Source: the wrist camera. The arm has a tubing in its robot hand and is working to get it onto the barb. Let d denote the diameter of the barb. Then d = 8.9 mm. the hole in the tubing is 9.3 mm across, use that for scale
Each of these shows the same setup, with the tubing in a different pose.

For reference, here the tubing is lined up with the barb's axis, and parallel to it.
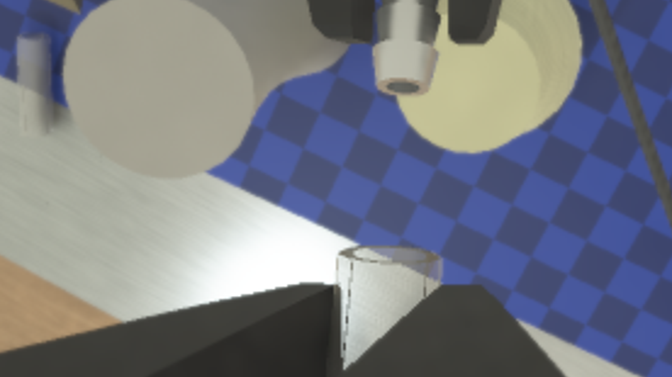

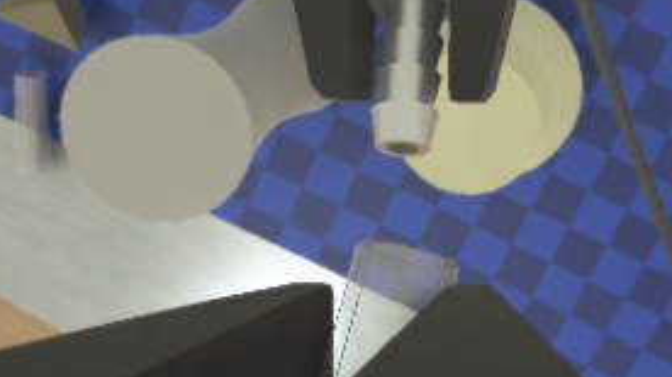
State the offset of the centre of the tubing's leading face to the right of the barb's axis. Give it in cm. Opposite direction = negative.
0.18

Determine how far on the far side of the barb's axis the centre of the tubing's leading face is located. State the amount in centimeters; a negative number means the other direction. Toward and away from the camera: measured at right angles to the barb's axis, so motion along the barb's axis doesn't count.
-0.03
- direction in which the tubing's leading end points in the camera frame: [0.20, -0.90, 0.39]

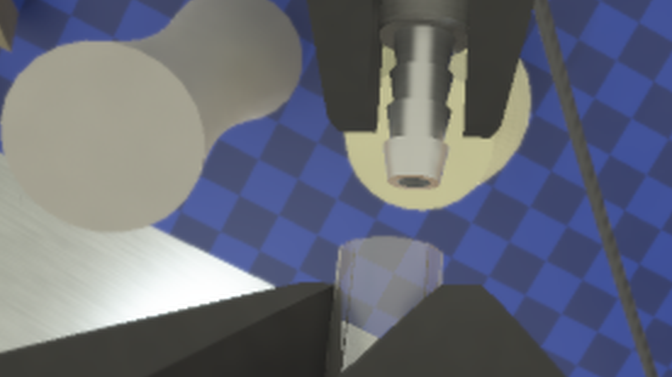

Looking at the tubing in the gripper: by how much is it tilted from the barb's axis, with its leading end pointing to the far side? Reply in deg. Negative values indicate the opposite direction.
5

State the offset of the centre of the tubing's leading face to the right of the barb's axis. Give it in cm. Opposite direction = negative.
-0.21

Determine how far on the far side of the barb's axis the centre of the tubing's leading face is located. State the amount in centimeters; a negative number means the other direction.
-0.29
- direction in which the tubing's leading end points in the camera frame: [0.01, -0.88, 0.47]

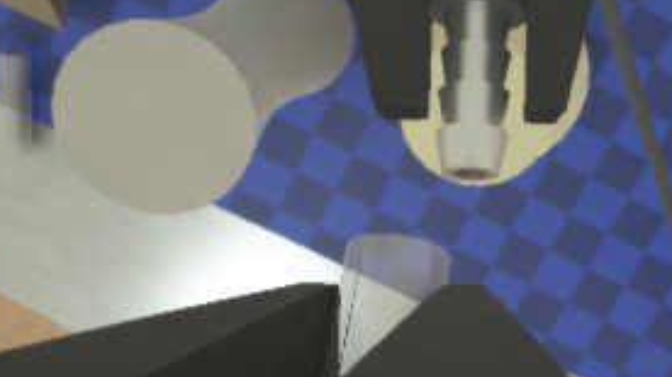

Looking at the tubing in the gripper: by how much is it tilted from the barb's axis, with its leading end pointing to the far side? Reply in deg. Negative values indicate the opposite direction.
9

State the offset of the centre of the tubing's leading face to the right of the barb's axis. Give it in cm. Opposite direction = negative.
-0.80

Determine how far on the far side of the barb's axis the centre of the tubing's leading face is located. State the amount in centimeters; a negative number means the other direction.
1.06
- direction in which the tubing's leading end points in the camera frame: [0.08, -0.86, 0.51]

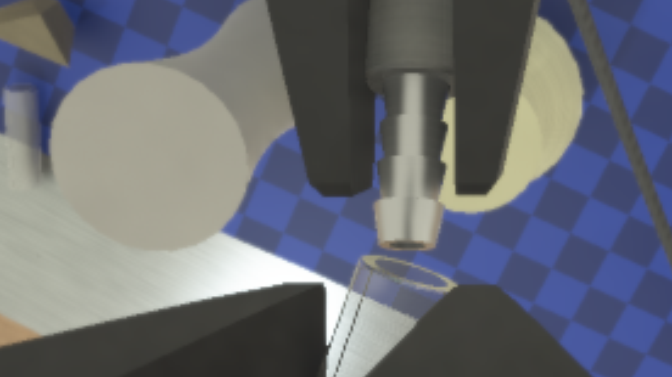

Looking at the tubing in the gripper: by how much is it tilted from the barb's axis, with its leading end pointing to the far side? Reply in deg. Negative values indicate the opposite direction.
-21

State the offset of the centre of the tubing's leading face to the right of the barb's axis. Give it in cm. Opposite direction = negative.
0.07

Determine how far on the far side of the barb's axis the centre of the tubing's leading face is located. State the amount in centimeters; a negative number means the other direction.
-0.17
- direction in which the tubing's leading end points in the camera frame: [0.33, -0.94, 0.05]
